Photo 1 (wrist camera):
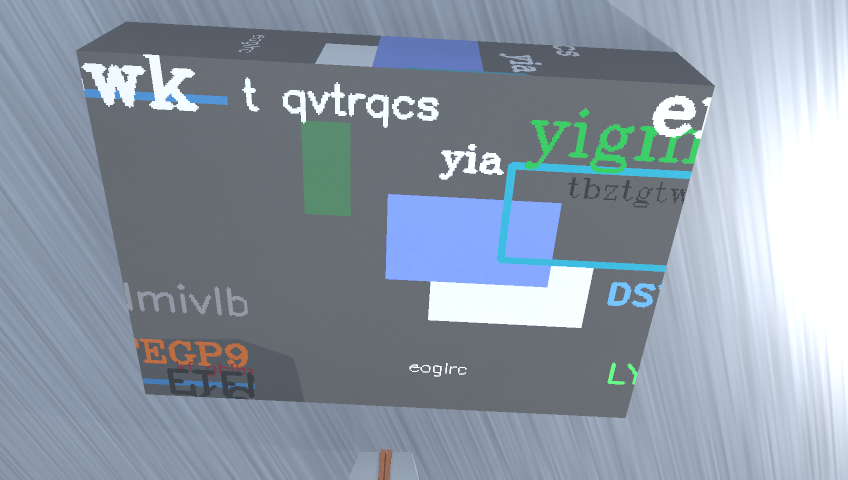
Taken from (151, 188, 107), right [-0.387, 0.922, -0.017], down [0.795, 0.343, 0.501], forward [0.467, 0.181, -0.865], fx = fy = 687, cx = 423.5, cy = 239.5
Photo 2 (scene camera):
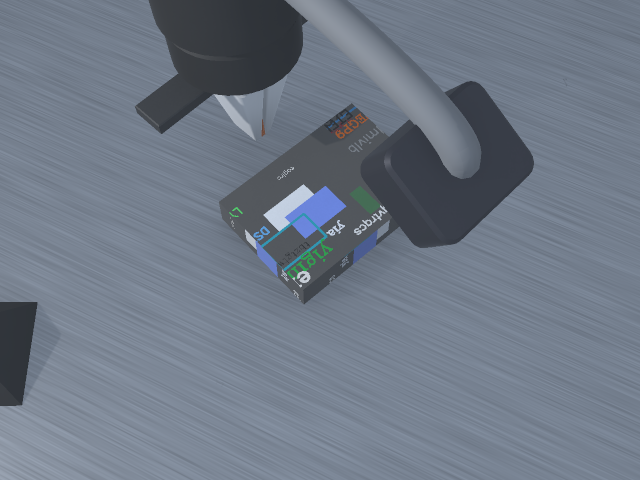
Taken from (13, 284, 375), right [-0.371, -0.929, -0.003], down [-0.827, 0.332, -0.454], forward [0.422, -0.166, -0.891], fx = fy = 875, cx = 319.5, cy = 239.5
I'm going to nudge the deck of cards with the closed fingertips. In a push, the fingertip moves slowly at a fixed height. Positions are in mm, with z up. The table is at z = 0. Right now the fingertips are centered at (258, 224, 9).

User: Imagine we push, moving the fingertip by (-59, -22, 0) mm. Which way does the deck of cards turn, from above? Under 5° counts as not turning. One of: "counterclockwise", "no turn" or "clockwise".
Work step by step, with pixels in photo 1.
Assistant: The push goes from (387, 475) to (394, 201).
In photo 1, it goes mostly up.
The center of mass is at (394, 234).
The push's line passes through the center of mass.
Pushing up, through the center of mass, slides it with almost no turn.
Answer: no turn
